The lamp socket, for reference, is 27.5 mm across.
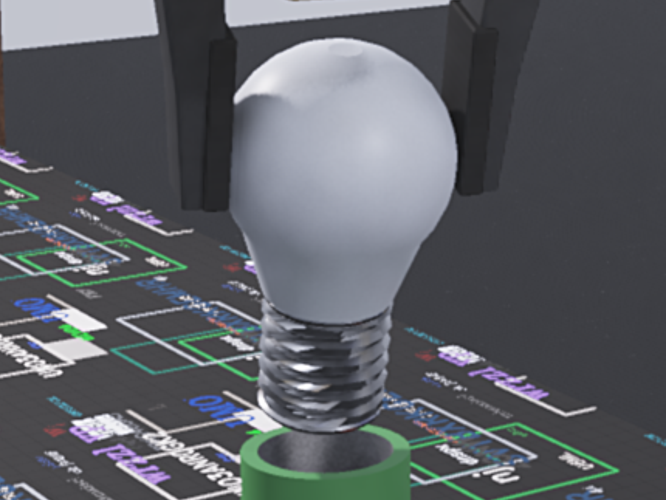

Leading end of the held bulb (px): [320, 403]
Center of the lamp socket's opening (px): [325, 449]
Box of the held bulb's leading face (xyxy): [261, 373, 378, 435]
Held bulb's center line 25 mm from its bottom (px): [328, 294]
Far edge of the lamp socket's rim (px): [325, 427]
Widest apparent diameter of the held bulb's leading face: 117 px
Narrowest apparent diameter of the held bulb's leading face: 61 px
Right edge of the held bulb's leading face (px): [378, 406]
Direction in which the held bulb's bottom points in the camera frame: [-0.09, 0.92, 0.38]
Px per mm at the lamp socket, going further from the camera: 1.7
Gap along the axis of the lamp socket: 9.8 mm
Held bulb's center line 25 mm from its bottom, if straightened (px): [319, 283]
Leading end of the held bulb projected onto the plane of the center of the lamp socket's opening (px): [320, 450]
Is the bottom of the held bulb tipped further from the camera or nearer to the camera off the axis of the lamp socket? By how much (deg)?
Further, 12.9°
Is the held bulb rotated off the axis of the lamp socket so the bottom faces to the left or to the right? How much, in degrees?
Left, 3.9°
